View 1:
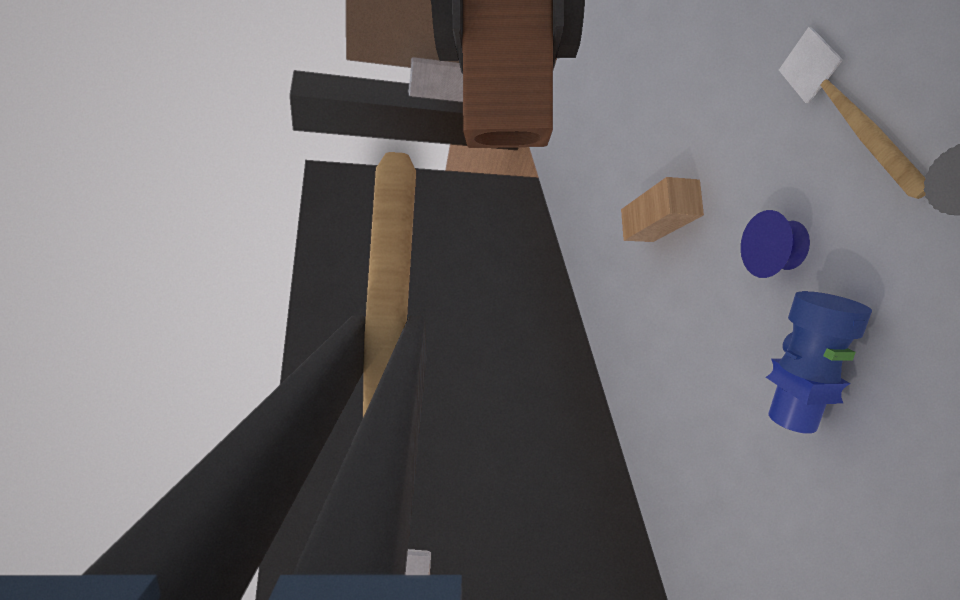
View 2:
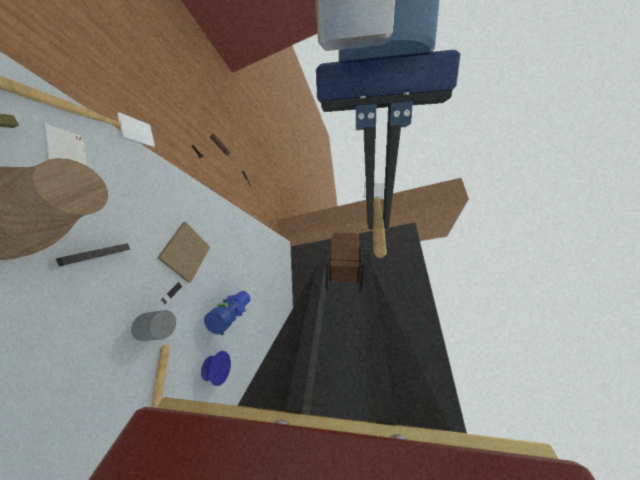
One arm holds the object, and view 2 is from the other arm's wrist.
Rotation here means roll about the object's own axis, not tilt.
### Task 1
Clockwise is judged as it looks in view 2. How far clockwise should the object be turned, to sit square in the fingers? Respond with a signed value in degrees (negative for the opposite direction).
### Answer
-3
